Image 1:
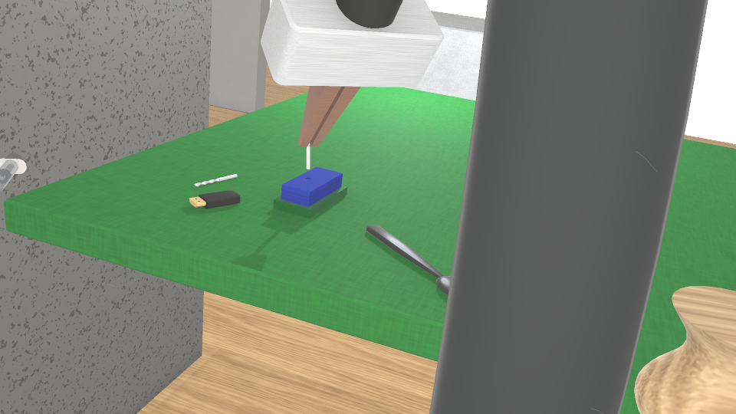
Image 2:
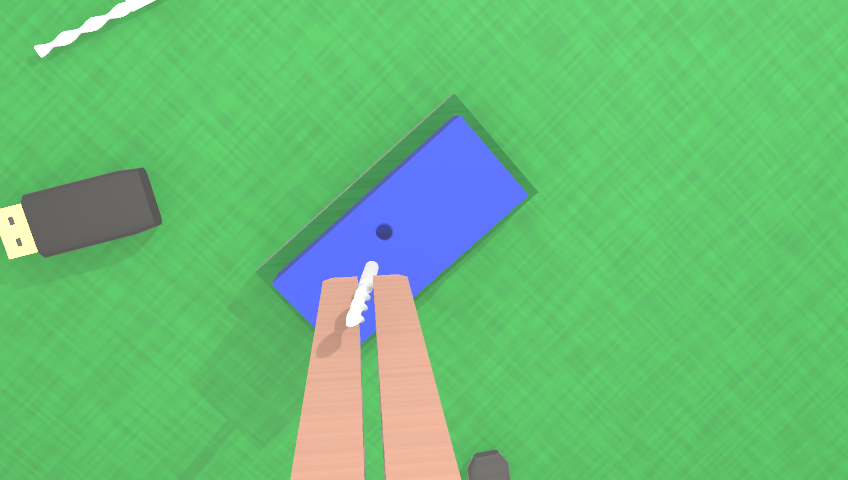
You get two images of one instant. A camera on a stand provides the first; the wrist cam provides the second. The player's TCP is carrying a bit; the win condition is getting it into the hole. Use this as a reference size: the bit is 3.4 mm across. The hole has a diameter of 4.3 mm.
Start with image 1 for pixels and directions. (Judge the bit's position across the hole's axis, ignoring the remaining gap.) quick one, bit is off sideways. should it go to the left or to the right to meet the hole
to the right
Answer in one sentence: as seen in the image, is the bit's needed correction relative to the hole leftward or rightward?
Its needed correction is rightward.
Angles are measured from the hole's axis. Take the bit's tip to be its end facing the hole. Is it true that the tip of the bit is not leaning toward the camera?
Yes
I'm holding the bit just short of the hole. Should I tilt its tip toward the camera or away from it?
Toward the camera.
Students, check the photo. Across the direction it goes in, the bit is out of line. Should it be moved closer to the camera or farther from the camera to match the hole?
Farther
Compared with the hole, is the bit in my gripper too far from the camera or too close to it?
It's too close to the camera.
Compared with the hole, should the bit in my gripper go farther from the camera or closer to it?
It should go farther from the camera.
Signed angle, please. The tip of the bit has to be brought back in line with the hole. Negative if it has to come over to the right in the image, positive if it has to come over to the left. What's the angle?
4°
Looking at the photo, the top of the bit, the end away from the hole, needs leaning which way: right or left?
right
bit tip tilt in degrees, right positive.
4
